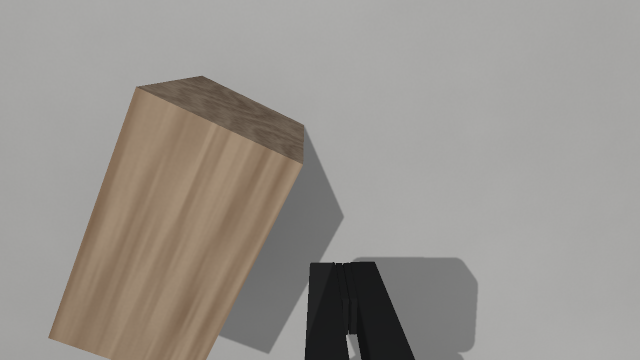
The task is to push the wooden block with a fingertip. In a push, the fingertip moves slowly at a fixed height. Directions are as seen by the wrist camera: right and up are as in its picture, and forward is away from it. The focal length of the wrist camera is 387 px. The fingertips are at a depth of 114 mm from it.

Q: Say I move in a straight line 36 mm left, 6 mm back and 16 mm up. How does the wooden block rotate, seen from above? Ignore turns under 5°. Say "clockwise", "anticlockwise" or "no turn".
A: no turn

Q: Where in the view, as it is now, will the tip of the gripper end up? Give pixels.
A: [213, 227]

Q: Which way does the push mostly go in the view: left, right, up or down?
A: left

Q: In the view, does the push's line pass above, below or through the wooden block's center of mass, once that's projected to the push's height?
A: Through it

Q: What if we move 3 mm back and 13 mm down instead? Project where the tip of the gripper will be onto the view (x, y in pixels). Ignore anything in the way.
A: [343, 326]

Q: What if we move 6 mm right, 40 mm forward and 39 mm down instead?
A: [352, 350]

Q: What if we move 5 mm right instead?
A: [360, 278]

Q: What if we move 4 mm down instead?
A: [342, 292]

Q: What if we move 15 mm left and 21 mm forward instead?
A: [296, 262]

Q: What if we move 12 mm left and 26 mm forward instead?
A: [304, 260]

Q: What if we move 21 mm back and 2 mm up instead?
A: [347, 292]
